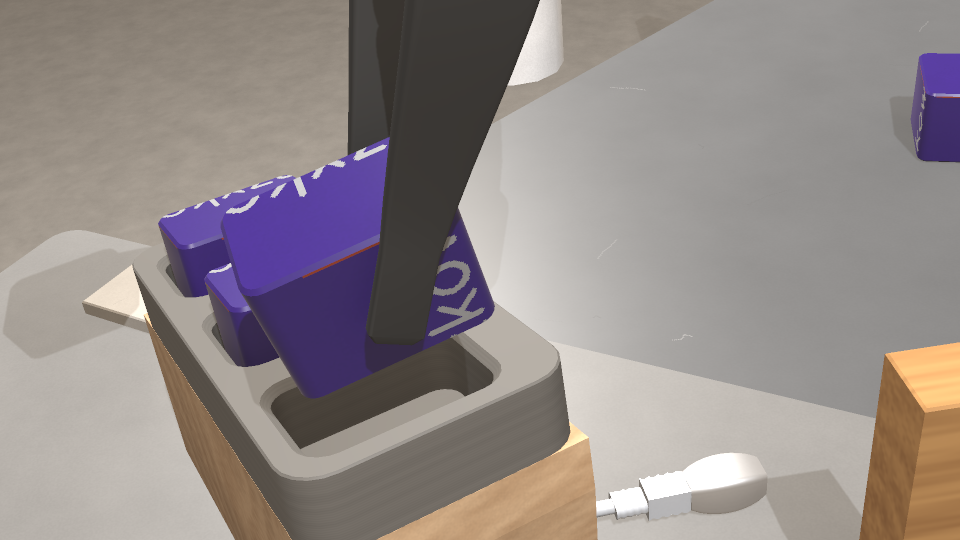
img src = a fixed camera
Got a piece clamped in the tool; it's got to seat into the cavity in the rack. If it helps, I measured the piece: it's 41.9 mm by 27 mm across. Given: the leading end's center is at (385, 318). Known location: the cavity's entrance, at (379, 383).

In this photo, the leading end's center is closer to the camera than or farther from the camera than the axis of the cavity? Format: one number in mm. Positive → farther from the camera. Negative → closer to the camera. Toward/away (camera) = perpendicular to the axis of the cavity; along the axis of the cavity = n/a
-12.8
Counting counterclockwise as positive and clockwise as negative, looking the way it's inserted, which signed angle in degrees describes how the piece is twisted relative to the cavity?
-13°
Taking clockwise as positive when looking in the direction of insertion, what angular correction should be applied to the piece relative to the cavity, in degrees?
-13°
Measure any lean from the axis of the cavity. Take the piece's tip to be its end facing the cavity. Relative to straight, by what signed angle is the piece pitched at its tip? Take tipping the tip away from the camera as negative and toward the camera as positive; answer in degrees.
-15°
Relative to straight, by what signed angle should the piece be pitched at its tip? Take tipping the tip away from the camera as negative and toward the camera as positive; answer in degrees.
+15°
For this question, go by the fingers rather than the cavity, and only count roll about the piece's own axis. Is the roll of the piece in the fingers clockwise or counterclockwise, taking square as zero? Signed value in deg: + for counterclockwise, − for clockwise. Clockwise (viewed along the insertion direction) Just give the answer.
0
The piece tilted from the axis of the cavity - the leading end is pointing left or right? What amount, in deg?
10° right
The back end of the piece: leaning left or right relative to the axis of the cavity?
Left
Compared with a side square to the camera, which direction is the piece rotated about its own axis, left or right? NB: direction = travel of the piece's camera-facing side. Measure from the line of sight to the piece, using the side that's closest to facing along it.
Left
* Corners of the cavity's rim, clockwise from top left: (261, 393), (438, 320), (502, 374), (311, 458)
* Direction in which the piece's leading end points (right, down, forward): [0.26, 0.68, 0.69]
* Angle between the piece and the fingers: 34°
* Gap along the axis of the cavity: 23.2 mm
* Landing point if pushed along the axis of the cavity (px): (405, 411)
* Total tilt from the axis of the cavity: 18°
